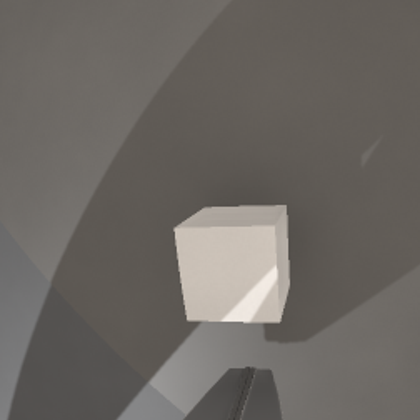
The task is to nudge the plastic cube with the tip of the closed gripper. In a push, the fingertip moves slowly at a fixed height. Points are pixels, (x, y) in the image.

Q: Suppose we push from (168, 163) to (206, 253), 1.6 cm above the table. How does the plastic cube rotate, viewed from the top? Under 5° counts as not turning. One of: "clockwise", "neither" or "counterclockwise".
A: counterclockwise
